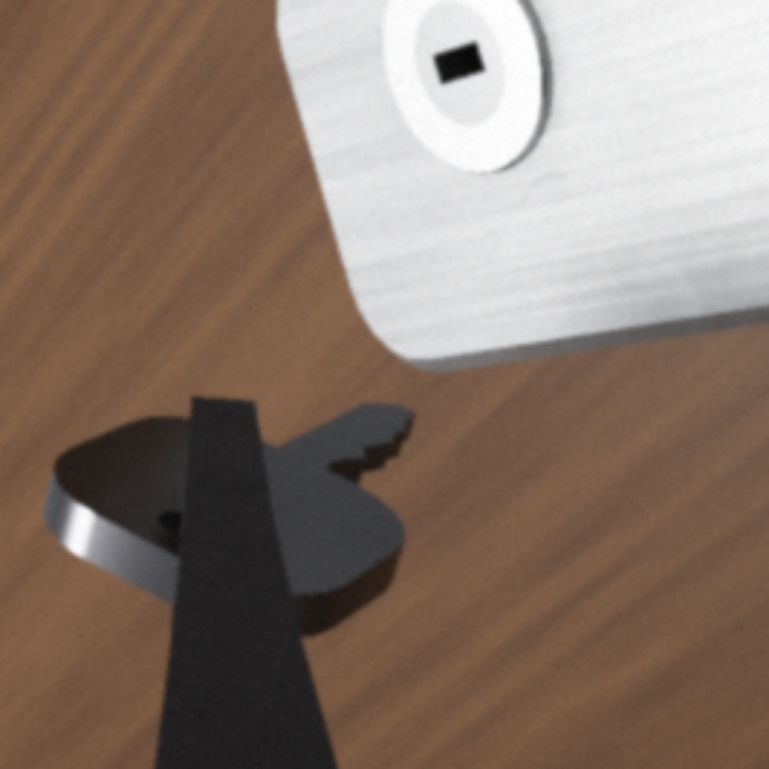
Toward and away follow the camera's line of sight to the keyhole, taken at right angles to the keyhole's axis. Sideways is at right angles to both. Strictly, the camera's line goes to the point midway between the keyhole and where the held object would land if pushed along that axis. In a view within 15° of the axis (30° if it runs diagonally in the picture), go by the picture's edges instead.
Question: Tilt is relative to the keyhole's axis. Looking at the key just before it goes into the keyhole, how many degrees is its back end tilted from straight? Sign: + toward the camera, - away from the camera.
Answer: +24.0°
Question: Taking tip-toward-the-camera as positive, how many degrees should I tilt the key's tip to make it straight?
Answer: 24.0 degrees
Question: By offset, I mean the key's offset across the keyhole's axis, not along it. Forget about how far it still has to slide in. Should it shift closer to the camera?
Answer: Yes
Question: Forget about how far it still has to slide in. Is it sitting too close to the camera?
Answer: No
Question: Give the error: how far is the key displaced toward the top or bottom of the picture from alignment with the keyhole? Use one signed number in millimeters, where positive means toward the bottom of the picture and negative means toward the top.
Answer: +30.0 mm
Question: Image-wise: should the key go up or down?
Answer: Up
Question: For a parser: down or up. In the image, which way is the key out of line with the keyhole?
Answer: down
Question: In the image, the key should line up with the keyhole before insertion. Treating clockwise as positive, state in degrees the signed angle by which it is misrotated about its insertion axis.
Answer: +33.8°
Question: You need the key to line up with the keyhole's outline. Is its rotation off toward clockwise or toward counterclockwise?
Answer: It's off toward clockwise.
